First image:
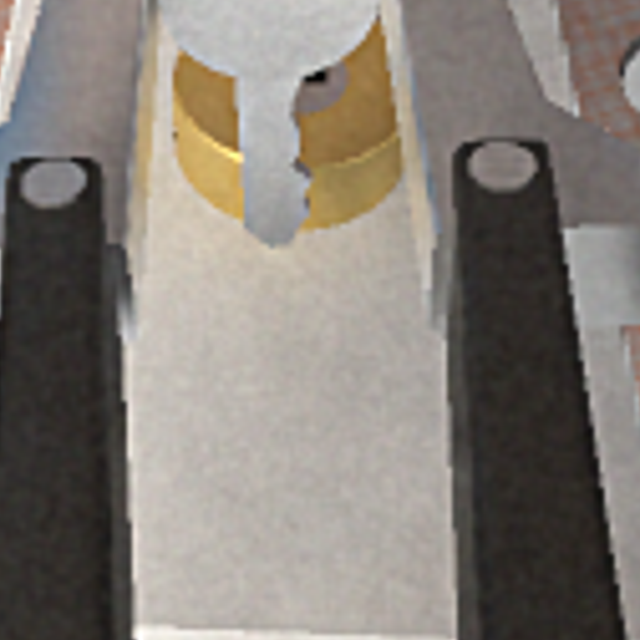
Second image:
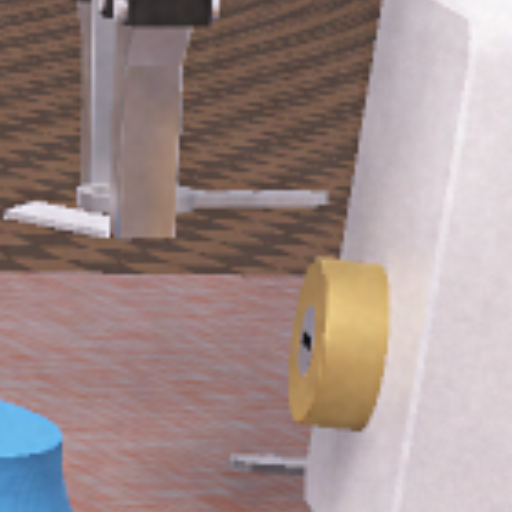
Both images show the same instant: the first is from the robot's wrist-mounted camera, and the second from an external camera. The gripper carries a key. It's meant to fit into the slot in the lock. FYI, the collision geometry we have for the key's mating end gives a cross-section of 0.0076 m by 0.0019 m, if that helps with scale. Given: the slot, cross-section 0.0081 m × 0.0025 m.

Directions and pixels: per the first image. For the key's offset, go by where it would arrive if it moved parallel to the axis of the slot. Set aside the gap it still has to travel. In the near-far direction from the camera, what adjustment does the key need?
Move it farther from the camera.
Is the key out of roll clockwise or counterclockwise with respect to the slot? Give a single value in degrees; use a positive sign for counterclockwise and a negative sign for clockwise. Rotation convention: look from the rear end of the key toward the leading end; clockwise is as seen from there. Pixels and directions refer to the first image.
2
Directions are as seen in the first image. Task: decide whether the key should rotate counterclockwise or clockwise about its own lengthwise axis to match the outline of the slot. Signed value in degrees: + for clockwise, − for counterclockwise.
2
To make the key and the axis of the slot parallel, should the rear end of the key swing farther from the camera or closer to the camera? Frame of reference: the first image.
Closer
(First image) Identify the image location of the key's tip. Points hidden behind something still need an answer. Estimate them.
(279, 241)
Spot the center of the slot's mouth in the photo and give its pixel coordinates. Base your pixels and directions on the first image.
(295, 75)
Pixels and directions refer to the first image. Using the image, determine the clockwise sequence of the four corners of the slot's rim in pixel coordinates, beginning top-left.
(263, 67), (326, 69), (327, 83), (263, 81)
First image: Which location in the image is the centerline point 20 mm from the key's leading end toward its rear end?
(274, 108)
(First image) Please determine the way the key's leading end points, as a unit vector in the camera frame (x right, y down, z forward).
[0.05, 0.78, 0.62]
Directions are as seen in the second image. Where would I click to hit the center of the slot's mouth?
(307, 340)
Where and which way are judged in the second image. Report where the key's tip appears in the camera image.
(325, 197)
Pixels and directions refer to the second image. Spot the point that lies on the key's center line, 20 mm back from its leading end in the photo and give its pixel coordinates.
(220, 198)
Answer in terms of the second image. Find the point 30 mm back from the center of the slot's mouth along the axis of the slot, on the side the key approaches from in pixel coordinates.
(150, 322)
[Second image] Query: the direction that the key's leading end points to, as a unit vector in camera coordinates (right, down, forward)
[0.98, -0.03, 0.17]
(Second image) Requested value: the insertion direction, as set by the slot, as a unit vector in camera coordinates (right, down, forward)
[0.99, 0.10, 0.14]
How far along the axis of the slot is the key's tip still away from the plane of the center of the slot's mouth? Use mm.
1.2 mm
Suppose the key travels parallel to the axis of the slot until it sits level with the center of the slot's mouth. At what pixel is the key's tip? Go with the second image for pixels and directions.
(332, 198)
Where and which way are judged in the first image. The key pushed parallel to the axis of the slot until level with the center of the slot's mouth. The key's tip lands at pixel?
(279, 247)
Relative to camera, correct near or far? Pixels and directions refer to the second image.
Far
